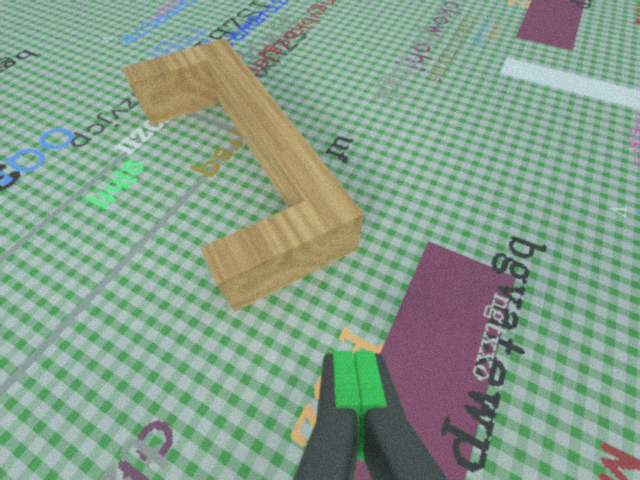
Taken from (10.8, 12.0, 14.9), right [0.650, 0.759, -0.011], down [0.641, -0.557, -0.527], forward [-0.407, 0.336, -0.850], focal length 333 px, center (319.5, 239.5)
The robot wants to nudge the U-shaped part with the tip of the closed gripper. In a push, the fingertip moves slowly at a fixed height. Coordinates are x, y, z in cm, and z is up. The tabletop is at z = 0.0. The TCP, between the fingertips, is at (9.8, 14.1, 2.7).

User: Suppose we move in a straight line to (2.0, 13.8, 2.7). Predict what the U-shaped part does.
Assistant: It slides, and turns clockwise by about 10° (seen from above).

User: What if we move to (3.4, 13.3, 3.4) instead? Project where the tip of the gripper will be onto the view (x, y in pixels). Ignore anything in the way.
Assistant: (226, 255)

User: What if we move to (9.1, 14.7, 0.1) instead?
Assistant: (347, 362)

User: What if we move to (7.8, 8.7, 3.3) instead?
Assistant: (177, 443)
